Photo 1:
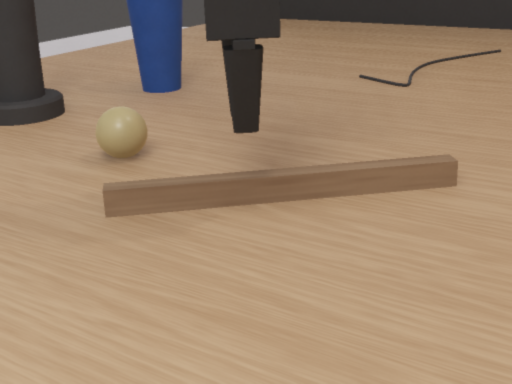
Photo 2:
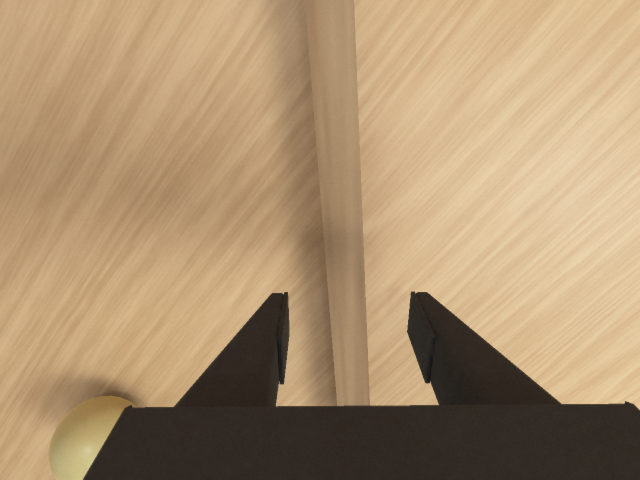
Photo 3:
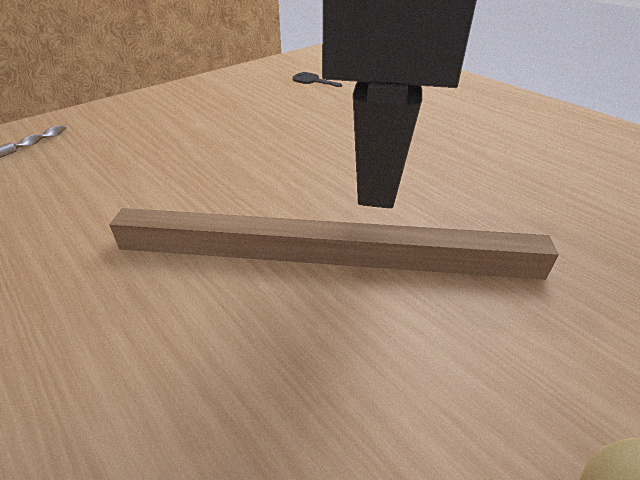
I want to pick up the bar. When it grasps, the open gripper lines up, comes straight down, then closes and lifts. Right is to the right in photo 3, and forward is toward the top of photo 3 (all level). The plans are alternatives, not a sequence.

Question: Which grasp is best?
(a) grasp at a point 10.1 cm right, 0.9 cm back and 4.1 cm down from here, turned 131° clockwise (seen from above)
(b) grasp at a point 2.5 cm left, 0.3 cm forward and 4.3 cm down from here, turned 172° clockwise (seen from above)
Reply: (b)
